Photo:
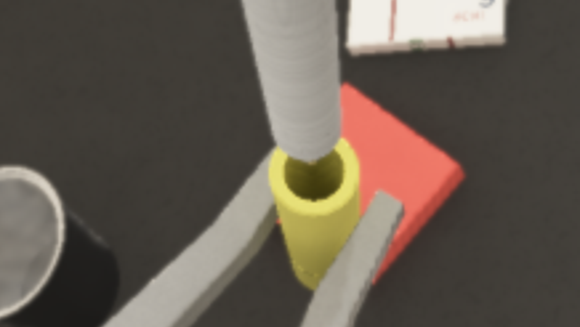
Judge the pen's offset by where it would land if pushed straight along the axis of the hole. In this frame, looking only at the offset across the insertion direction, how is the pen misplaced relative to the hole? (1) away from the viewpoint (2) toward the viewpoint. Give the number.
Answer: 2
